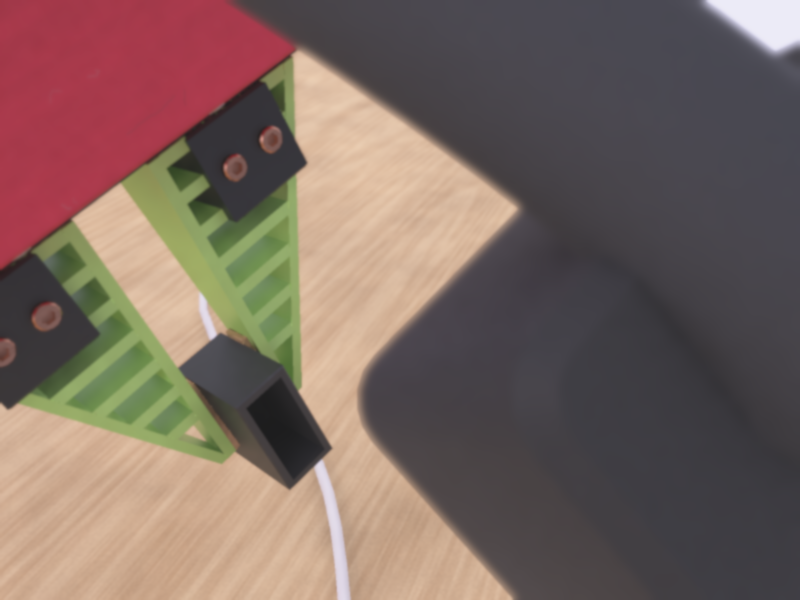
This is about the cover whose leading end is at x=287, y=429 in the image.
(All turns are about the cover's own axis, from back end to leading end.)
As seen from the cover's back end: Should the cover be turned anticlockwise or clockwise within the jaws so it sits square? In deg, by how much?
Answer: clockwise, 2°

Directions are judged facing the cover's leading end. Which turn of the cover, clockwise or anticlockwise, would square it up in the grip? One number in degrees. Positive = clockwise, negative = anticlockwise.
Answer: -2

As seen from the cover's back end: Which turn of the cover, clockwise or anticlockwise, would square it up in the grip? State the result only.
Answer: clockwise
